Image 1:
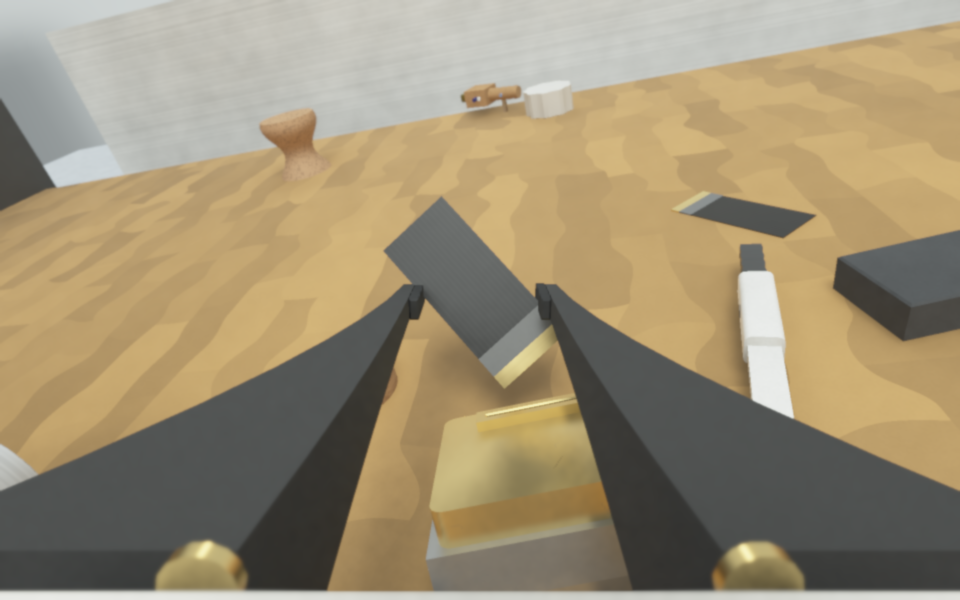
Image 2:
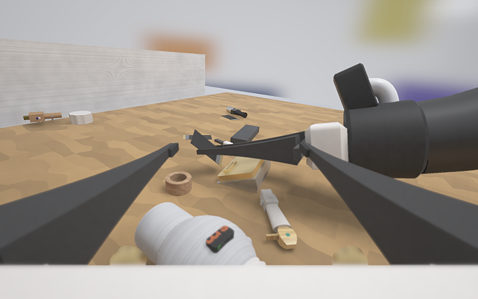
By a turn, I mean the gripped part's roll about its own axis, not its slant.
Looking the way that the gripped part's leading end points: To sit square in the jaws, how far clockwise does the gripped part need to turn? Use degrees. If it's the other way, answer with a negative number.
-11

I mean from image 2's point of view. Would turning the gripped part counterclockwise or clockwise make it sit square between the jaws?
Counterclockwise

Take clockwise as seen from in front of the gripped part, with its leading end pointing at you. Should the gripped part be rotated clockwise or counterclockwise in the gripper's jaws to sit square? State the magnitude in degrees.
Clockwise, 11°

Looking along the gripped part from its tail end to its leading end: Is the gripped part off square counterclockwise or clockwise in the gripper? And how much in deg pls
Clockwise, 11°
